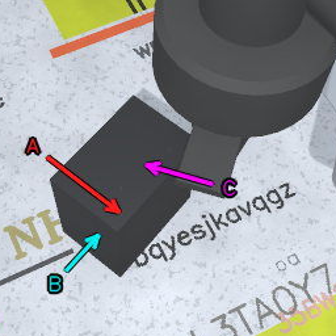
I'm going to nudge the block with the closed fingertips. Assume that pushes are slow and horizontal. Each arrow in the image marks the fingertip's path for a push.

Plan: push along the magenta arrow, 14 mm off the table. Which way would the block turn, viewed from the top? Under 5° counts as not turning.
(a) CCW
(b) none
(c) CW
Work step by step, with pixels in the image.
The push goes from [211, 183] to [147, 165].
In the image, it goes mostly left.
The center of mass is at [126, 189]. Projected to the push's height, it's at [127, 205].
The push's line passes above the center of mass.
Pushing left, above the center of mass, turns it counterclockwise.
Answer: a
